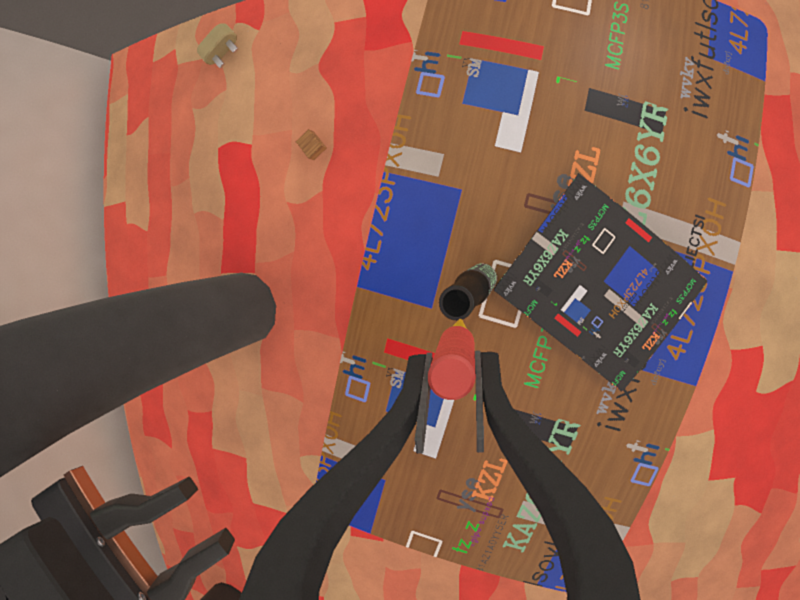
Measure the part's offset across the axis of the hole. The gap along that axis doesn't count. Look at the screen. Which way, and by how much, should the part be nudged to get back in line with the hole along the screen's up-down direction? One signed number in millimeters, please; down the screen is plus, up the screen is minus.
-7.6 mm

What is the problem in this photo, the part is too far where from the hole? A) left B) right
B

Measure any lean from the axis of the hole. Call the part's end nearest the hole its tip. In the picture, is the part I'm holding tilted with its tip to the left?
Yes

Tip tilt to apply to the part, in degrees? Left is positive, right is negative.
-6.5°

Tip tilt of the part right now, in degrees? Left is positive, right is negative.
+6.5°

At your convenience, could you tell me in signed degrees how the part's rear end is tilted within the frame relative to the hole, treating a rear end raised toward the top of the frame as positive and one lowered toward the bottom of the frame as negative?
+1.9°

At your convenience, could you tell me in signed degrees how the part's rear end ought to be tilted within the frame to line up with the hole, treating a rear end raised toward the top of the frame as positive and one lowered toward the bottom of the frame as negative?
-1.9°

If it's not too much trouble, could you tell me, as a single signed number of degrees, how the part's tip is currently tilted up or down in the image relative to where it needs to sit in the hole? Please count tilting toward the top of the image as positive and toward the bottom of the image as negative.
-1.9°
